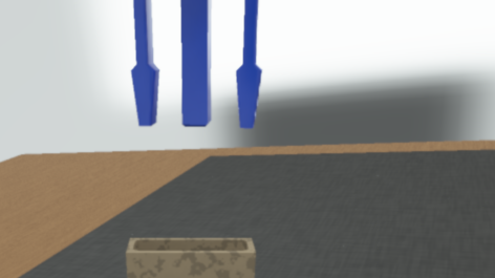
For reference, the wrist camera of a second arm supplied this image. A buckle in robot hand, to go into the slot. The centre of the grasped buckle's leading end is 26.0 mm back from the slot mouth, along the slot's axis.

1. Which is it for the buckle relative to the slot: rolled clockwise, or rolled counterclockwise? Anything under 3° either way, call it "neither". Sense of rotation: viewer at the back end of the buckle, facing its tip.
Clockwise
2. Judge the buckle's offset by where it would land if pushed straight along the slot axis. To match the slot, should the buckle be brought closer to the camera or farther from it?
Farther
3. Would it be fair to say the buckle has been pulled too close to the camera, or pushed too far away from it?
pulled
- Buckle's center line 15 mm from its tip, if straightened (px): (197, 38)
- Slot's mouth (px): (190, 245)
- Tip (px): (196, 125)
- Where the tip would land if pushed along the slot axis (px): (196, 251)
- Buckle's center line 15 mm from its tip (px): (196, 38)
